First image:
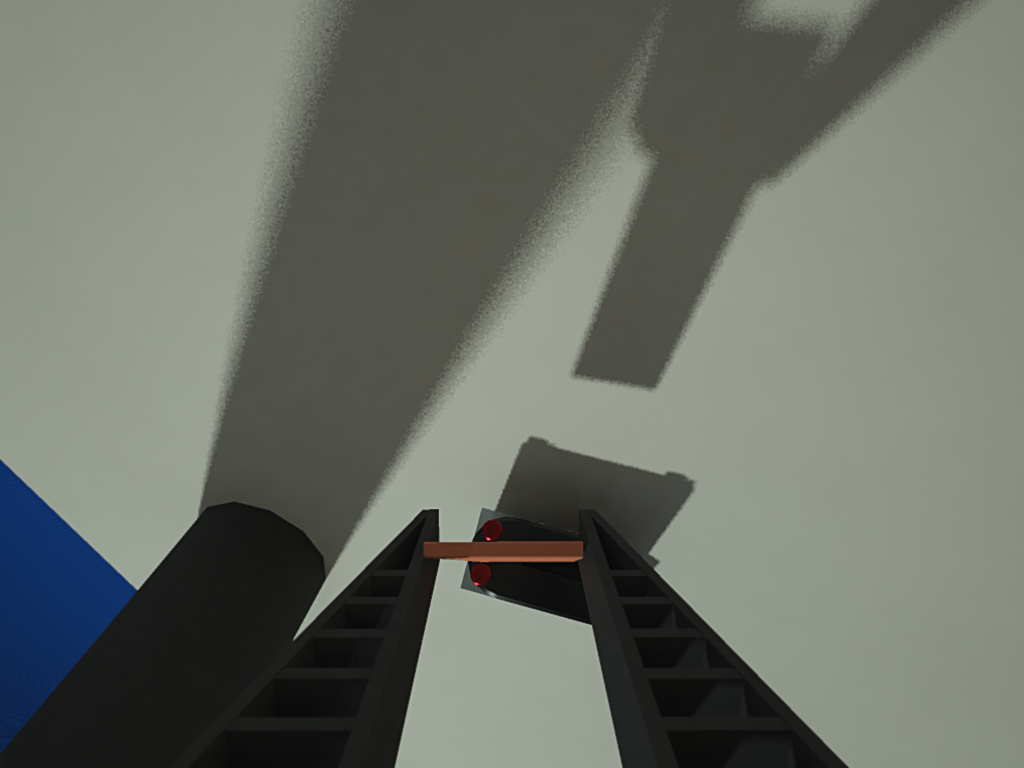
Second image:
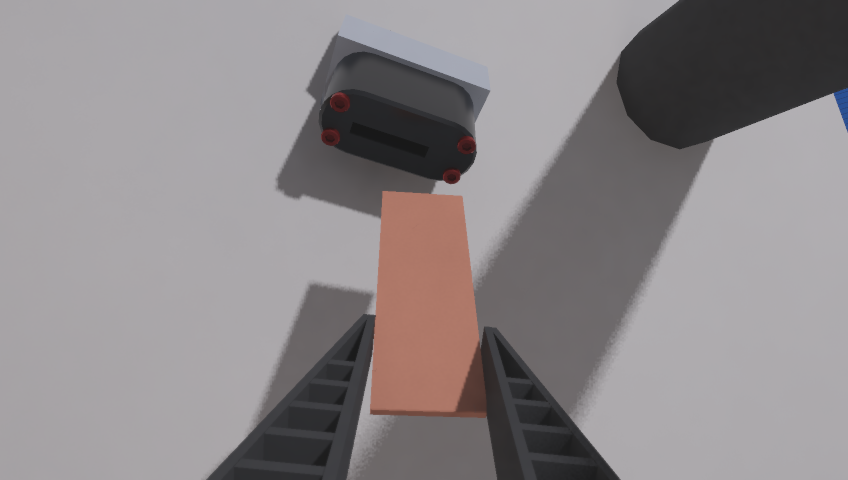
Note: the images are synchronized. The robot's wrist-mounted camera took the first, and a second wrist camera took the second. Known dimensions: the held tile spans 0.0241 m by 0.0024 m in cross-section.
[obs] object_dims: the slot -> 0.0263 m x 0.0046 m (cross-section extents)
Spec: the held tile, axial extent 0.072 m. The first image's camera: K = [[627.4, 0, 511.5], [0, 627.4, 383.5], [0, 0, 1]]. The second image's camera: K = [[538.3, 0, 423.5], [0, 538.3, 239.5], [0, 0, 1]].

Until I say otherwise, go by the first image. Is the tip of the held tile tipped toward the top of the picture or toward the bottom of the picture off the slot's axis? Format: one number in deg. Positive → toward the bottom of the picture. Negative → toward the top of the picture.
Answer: 1
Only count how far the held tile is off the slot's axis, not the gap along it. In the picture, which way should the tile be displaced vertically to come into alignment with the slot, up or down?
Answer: Down
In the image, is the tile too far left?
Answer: Yes
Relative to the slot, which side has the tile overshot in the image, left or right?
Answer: Left
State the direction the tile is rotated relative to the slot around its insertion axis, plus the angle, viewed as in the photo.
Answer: counterclockwise, 15°
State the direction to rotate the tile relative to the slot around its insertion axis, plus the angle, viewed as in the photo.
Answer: clockwise, 15°
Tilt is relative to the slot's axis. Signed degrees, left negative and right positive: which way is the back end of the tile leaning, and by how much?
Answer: -3°
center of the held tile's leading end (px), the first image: [526, 557]
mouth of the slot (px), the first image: [567, 569]
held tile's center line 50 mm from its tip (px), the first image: [512, 552]
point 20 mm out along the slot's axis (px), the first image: [572, 570]
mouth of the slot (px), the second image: [389, 140]
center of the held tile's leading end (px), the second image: [422, 196]
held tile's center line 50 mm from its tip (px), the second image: [426, 328]
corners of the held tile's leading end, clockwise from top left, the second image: [382, 190], [462, 195], [461, 201], [382, 196]
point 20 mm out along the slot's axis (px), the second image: [384, 175]
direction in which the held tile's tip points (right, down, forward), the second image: [-0.02, -0.68, 0.73]
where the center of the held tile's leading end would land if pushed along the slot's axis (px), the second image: [424, 152]
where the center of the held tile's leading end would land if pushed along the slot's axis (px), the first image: [526, 557]
